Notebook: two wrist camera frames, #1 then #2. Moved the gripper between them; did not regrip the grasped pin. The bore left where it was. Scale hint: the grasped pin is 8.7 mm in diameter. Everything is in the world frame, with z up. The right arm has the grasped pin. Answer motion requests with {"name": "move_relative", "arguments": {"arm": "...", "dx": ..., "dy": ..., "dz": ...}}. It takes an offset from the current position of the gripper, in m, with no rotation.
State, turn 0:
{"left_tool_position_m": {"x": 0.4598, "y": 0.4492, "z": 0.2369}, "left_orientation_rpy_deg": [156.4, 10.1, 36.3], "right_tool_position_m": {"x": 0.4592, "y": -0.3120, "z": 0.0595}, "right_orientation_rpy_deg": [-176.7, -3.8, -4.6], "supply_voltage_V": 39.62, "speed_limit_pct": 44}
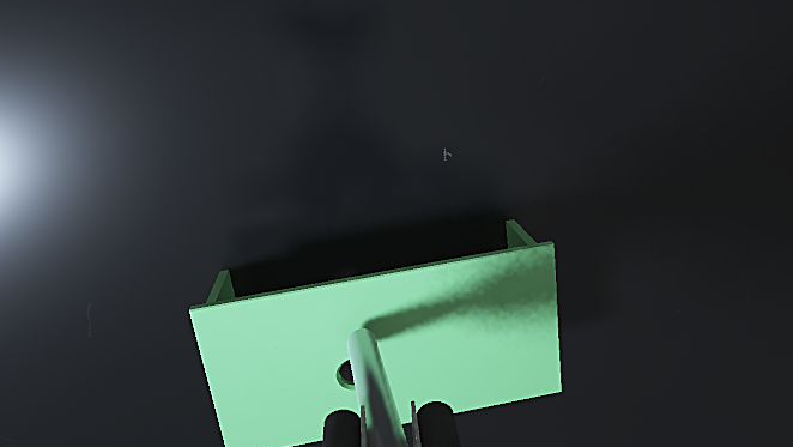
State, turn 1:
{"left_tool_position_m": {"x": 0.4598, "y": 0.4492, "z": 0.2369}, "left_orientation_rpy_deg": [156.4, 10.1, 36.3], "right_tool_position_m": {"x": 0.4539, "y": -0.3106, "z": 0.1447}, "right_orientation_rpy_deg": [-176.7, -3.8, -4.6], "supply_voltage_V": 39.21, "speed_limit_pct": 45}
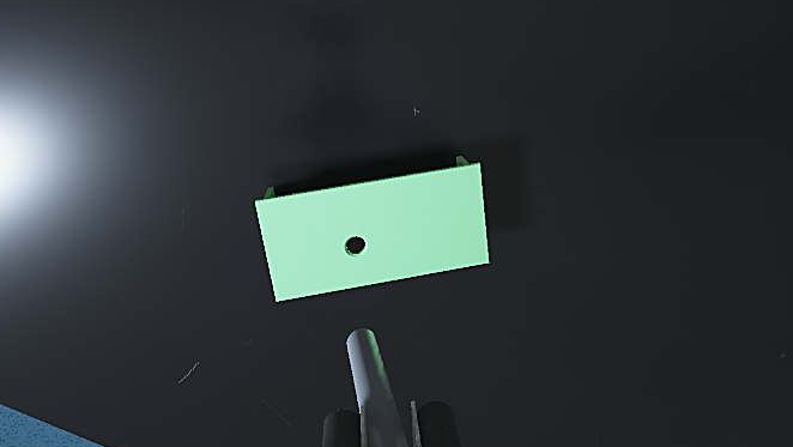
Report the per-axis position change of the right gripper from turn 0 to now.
{"x": -0.0053, "y": 0.0014, "z": 0.0852}

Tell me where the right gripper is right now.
{"x": 0.4539, "y": -0.3106, "z": 0.1447}
